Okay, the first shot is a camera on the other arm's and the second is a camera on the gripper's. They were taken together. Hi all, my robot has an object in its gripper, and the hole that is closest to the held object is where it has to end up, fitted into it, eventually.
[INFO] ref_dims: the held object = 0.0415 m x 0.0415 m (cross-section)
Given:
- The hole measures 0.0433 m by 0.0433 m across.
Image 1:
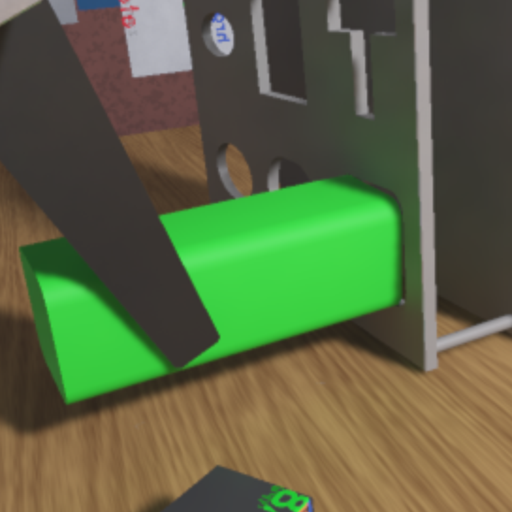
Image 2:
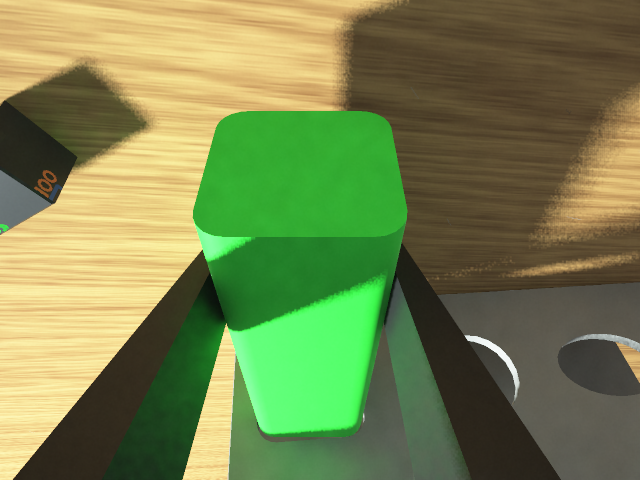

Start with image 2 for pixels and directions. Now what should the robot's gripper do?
Turn the object 4° anticlockwise, as seen from its back end. Then guide it straight in.
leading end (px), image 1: [370, 239]
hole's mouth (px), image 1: [371, 239]
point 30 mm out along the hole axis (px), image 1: [298, 258]
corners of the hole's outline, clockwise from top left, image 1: [338, 170], [402, 194], [406, 312], [346, 276]
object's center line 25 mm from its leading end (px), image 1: [310, 254]
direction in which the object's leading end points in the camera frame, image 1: [0.88, -0.25, 0.40]
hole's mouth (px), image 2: [309, 385]
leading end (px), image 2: [310, 384]
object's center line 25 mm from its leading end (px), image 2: [309, 358]
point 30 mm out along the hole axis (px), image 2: [307, 352]
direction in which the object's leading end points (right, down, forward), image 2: [0.00, 0.67, 0.75]
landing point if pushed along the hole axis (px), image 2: [310, 384]
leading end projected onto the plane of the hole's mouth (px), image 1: [371, 238]
